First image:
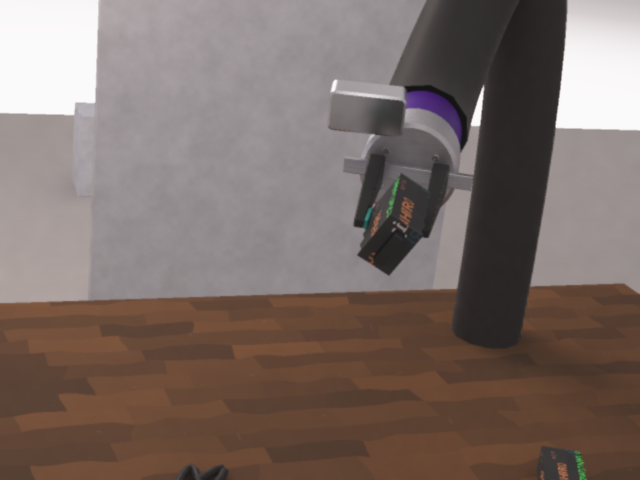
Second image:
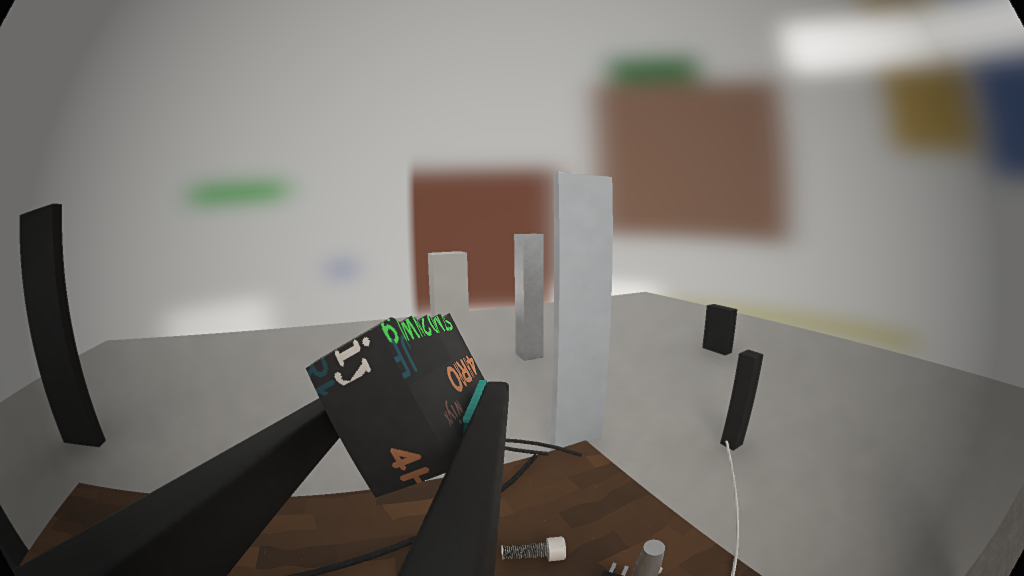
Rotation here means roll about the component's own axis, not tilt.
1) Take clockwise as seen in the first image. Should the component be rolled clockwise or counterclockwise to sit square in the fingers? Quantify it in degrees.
Counterclockwise, 28°
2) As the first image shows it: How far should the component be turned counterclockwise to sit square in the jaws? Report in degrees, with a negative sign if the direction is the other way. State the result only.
28
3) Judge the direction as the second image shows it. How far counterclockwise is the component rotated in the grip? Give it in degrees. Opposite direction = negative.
28
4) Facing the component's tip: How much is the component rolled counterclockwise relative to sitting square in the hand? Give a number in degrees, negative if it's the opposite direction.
-28
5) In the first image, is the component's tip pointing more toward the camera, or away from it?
Toward
